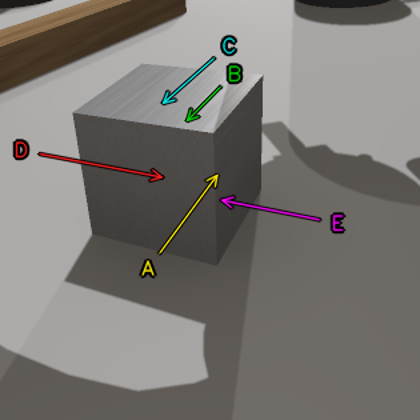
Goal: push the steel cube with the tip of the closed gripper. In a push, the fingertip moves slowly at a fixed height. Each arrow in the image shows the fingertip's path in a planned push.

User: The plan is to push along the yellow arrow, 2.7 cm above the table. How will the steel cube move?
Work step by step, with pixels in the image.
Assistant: The push goes from [159, 253] to [217, 175].
In the image, it goes mostly up.
The center of mass is at [176, 155]. Projected to the push's height, it's at [175, 140].
The push's line passes right of the center of mass.
Pushing up, right of the center of mass, turns it counterclockwise.
Answer: It slides, and turns counterclockwise by about 25° (seen from above).
